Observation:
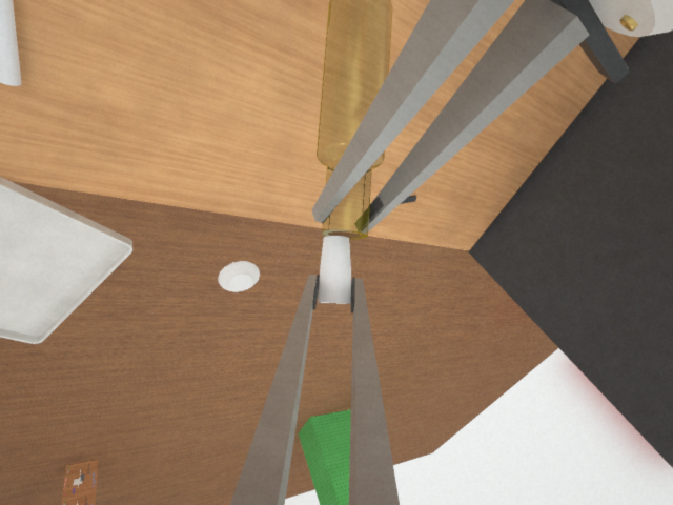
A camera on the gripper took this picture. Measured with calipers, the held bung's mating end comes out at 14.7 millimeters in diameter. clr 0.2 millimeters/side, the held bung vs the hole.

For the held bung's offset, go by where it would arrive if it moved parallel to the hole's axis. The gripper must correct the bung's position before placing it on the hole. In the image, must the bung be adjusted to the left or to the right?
To the right

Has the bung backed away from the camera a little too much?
Yes

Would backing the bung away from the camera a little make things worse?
Yes

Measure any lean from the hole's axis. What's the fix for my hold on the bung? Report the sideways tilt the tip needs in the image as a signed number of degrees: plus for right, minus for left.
2°

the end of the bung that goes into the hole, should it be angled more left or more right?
right

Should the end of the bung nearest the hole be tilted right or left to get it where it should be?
right
